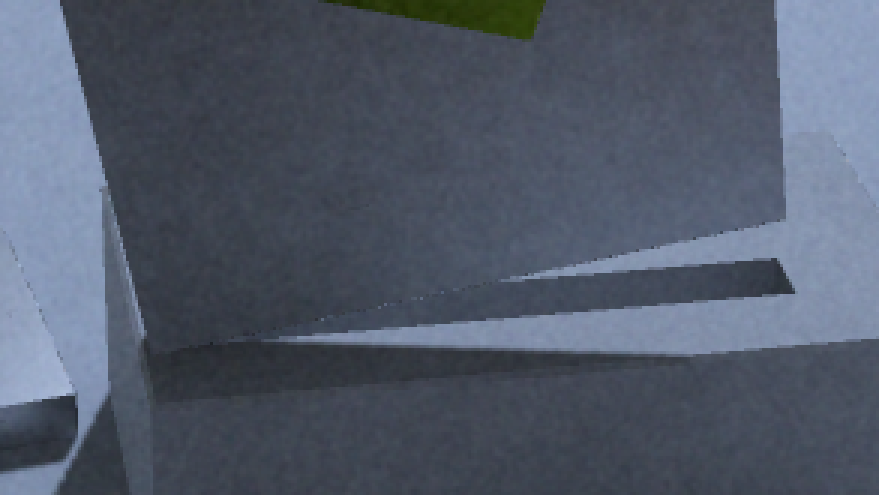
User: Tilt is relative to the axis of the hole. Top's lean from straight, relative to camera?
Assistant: 2° away from the camera.
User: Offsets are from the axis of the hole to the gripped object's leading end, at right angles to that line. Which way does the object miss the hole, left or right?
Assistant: left
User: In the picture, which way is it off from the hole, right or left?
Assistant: left
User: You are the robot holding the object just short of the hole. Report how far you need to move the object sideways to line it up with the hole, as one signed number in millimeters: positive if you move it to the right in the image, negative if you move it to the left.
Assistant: +3 mm
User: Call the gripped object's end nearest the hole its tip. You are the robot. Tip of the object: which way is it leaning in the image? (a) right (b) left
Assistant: a
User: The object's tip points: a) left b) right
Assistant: b
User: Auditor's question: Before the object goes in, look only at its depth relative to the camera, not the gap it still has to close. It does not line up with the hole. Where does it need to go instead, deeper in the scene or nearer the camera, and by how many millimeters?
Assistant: Deeper in the scene, 6 mm
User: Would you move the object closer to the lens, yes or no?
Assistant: No
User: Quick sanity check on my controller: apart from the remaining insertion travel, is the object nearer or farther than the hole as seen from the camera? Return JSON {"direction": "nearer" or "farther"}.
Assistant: {"direction": "nearer"}
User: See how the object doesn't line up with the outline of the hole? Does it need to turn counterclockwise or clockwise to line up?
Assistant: counterclockwise
